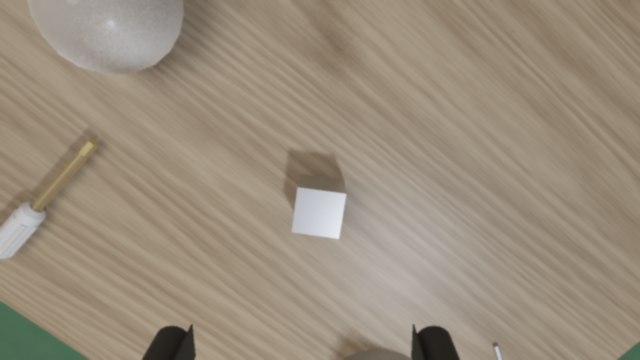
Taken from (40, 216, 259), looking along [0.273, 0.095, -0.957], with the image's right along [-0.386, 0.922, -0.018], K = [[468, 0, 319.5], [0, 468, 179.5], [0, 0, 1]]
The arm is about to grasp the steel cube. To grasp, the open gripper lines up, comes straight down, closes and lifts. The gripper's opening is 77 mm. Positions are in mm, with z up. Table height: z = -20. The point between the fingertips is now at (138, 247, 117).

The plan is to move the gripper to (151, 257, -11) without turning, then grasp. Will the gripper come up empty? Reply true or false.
true

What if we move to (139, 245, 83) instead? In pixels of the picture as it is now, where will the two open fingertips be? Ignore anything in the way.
(209, 291) and (391, 291)

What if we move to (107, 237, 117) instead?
(195, 258) and (425, 257)

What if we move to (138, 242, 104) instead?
(191, 314) and (393, 313)

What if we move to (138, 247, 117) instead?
(192, 339) and (409, 339)
